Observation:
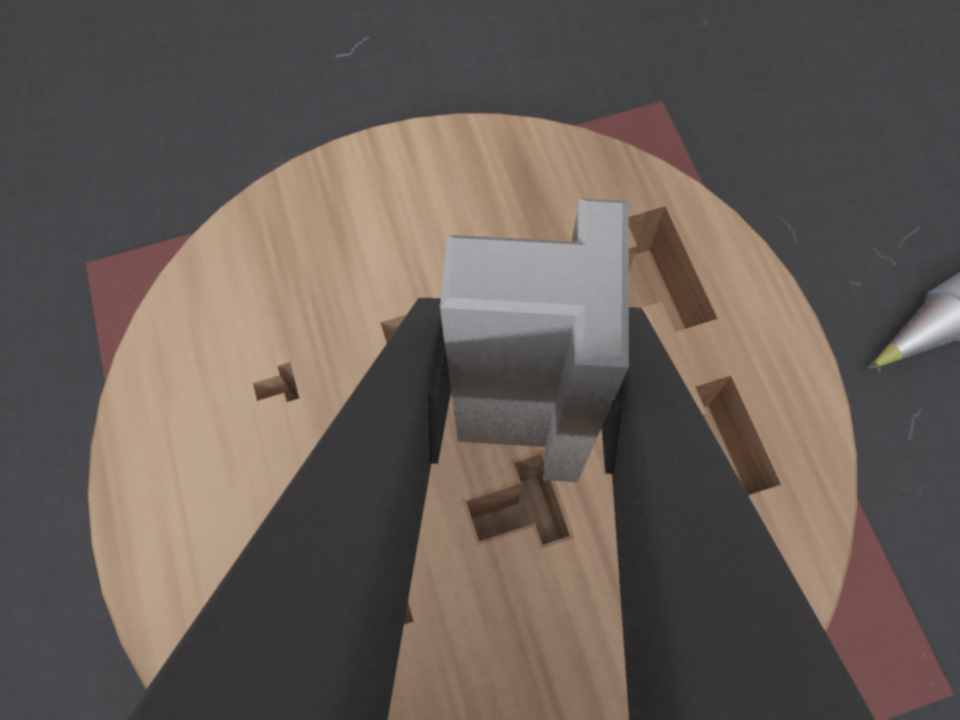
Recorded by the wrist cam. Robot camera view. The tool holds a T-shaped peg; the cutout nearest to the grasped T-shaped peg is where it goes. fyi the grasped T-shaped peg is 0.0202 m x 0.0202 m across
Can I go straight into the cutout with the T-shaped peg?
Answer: Not yet. Turn the T-shaped peg 21.5° counterclockwise, as seen from its upper end. Then slide it straight in.
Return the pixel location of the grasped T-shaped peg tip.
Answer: [519, 421]
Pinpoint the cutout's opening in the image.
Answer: [514, 506]
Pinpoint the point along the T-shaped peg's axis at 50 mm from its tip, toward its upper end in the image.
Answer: [533, 292]
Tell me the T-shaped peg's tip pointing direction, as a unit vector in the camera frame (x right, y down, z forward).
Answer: [0.01, 0.36, 0.93]
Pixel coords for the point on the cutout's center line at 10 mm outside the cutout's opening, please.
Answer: [514, 498]
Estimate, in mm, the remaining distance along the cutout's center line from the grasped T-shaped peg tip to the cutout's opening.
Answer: Can't tell exactly when looking along the axis: probably 60 to 82 mm. A look from the side would settle it.
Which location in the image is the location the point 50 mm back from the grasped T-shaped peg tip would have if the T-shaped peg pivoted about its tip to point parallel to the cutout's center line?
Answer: [528, 292]
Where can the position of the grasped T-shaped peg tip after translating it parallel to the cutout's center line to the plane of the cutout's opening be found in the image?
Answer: [513, 504]
